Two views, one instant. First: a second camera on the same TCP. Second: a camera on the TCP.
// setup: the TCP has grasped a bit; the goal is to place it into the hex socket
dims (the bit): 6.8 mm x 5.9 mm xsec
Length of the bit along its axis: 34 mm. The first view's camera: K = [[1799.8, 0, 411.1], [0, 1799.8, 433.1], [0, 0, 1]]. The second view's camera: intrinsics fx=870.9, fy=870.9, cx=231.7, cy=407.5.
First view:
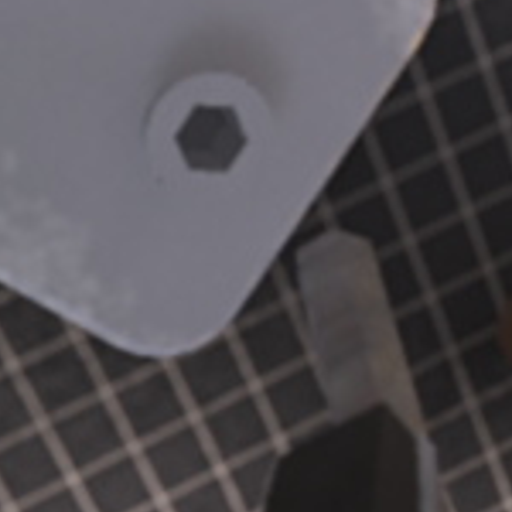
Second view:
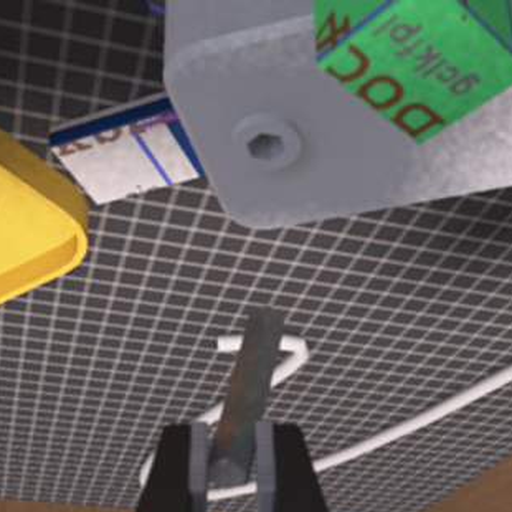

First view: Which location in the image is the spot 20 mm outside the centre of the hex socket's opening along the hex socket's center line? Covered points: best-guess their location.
(269,194)
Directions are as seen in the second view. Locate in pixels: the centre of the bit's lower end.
(267,319)
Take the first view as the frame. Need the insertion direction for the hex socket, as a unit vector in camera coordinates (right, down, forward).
[-0.35, -0.39, 0.85]
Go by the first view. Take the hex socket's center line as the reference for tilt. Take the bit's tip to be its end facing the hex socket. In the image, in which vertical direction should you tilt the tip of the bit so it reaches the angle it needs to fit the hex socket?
Down
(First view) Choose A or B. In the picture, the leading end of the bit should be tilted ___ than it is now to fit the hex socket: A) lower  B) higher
A
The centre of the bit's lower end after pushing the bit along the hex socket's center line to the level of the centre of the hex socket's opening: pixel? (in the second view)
(262,147)
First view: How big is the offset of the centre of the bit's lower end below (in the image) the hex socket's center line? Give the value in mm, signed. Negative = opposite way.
0.6
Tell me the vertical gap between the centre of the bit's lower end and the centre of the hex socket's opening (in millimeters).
36.7
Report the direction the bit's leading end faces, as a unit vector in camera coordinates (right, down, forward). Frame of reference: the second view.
[0.20, -0.71, 0.68]
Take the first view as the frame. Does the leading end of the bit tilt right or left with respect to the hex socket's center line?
Right
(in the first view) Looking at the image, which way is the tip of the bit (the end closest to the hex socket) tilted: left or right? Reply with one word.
right
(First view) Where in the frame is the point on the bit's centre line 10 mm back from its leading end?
(355,340)
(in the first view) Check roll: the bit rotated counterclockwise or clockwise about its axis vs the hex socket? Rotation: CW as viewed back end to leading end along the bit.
Clockwise
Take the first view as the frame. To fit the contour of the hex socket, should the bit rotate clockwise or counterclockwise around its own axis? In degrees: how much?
16.2° counterclockwise
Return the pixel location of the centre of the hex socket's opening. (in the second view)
(266,147)
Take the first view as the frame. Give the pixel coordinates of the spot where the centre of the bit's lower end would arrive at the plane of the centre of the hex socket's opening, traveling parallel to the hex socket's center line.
(215,144)
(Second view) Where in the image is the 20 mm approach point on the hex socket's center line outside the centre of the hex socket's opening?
(269,236)
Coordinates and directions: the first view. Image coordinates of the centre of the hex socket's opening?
(211,138)
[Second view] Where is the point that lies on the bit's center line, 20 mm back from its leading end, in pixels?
(245,404)
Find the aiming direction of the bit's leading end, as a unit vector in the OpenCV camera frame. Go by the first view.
[-0.20, -0.70, 0.69]
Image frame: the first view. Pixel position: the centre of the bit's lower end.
(333,258)
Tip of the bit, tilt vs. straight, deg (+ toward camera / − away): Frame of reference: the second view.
-19.4°
